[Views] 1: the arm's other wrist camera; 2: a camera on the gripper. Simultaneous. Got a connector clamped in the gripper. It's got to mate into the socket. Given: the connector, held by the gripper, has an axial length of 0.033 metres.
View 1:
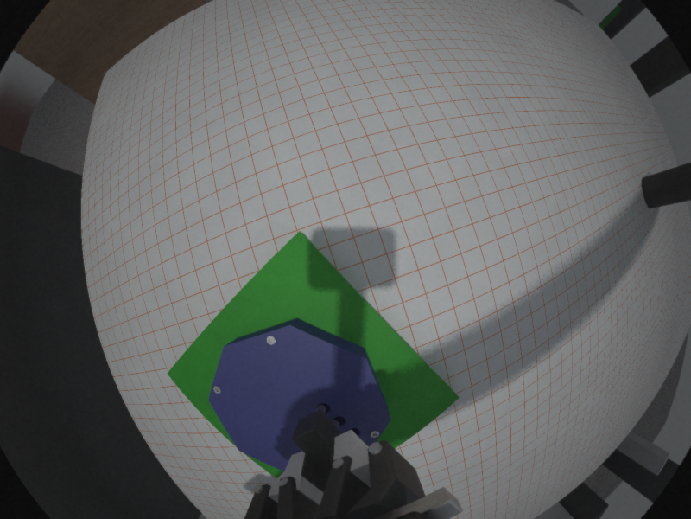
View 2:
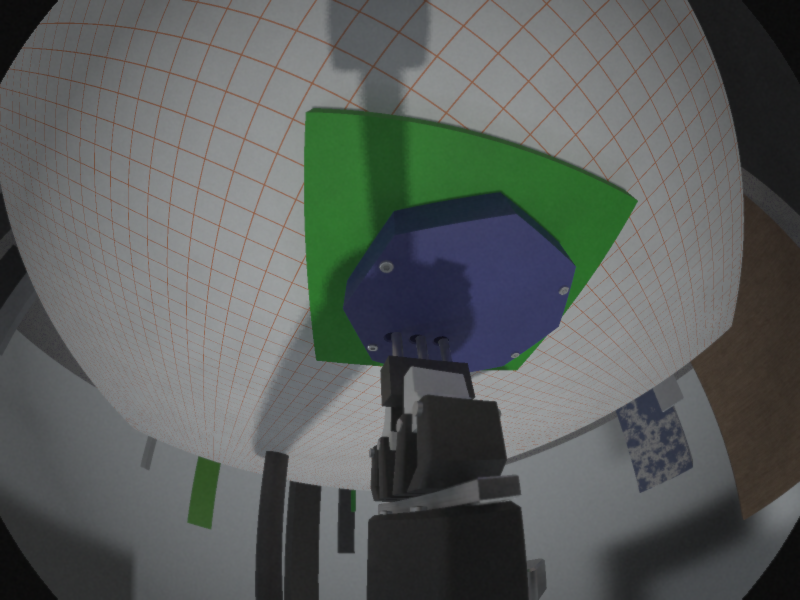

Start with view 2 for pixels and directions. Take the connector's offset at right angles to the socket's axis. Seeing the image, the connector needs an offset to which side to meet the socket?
The left

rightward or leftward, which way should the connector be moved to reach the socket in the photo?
leftward

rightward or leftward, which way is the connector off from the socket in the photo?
rightward

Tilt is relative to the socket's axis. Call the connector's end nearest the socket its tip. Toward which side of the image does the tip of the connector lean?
Left

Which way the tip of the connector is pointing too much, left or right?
It points too much to the left.

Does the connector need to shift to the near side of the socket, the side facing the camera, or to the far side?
far

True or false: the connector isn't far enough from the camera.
True

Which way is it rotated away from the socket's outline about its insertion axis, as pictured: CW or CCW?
CW

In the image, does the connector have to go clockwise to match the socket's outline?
No.

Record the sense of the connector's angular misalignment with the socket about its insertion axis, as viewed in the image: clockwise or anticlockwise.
clockwise
